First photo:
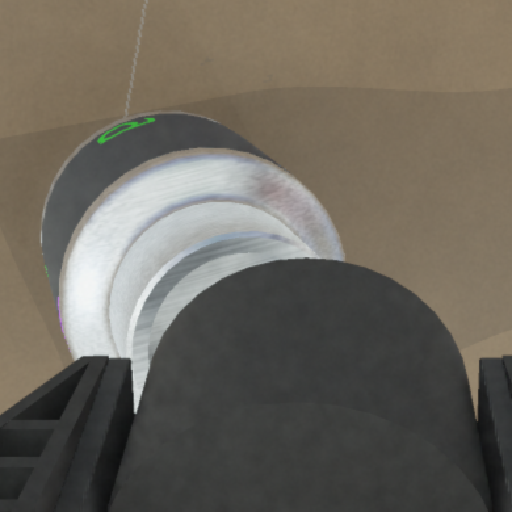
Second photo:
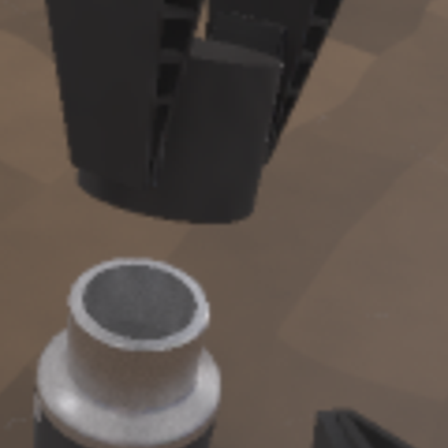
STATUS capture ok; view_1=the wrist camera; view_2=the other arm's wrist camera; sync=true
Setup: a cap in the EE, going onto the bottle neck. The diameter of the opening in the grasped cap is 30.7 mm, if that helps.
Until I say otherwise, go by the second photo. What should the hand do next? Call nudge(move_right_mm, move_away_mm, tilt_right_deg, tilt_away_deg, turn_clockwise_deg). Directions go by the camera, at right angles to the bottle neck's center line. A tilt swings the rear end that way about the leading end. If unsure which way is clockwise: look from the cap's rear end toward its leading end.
nudge(-2.2, 2.2, -3, -19, 0)

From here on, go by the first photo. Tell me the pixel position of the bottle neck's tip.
[243, 345]

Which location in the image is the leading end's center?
[307, 405]

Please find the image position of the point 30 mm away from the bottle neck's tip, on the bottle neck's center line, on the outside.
[305, 435]

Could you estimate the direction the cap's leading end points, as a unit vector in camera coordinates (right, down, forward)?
[0.00, -0.33, 0.94]

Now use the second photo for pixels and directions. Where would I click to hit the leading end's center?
[165, 194]

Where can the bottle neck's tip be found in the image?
[139, 300]

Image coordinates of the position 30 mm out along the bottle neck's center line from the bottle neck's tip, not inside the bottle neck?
[154, 183]

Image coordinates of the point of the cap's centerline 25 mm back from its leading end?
[187, 67]

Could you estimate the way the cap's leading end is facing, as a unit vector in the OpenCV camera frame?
[-0.14, 0.93, 0.34]

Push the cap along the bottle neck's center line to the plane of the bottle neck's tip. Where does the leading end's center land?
[149, 308]

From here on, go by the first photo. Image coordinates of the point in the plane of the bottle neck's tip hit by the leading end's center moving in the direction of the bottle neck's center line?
[247, 322]

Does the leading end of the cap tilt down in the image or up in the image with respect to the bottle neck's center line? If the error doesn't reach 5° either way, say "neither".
Up
